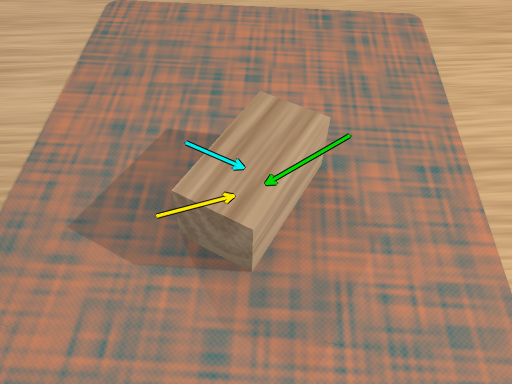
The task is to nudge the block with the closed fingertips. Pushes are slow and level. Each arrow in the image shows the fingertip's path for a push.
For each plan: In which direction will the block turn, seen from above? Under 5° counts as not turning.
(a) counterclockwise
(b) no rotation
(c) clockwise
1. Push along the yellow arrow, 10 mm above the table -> a
